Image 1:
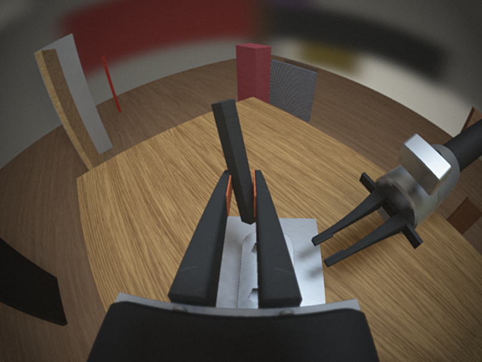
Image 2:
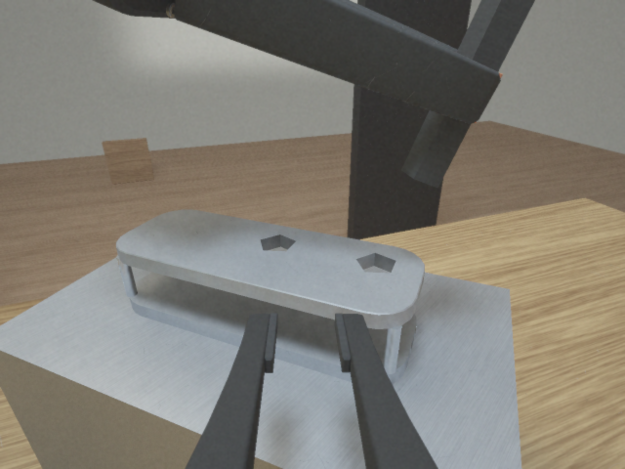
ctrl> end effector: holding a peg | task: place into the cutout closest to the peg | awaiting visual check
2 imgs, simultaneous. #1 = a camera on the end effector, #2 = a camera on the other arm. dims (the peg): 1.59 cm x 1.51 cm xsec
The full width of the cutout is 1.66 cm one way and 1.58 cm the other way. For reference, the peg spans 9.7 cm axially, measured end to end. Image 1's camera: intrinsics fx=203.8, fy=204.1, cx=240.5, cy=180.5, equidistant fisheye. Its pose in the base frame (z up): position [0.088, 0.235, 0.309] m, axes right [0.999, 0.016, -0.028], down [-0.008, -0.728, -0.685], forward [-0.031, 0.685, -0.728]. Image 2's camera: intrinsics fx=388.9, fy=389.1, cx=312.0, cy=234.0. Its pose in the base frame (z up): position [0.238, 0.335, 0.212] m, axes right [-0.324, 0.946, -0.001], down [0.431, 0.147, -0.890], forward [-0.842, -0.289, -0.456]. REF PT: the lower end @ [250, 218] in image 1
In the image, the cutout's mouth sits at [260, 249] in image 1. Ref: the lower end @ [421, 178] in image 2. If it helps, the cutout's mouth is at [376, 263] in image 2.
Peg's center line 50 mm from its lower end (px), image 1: [238, 165]
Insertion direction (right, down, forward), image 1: [0.03, 0.69, 0.73]
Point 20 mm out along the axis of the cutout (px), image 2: [380, 219]
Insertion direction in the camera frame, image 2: [0.00, 0.89, 0.46]
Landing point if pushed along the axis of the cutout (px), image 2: [410, 257]
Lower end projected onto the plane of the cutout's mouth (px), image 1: [250, 237]
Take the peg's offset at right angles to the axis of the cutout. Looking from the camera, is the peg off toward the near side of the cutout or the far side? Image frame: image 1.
Far side
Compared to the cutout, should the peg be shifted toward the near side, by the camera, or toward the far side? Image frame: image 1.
Toward the near side, 12 mm.
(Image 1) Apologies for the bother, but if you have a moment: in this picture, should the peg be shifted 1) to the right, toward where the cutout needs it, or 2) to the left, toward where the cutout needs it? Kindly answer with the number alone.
1
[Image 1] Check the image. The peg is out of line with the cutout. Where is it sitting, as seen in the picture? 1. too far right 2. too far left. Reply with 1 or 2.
2
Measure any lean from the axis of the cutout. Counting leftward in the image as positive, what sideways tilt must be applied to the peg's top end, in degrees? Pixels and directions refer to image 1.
-12°
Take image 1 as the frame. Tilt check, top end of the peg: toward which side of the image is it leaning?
Left
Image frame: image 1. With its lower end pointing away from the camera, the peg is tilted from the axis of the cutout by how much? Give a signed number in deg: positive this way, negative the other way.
-18
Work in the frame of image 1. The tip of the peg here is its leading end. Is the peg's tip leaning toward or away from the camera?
It's leaning toward the camera.
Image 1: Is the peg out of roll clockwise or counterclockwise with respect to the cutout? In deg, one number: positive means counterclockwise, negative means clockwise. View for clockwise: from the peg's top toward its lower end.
3
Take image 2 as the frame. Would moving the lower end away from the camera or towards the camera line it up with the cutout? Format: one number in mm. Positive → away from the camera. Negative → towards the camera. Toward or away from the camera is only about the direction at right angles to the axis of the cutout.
-8
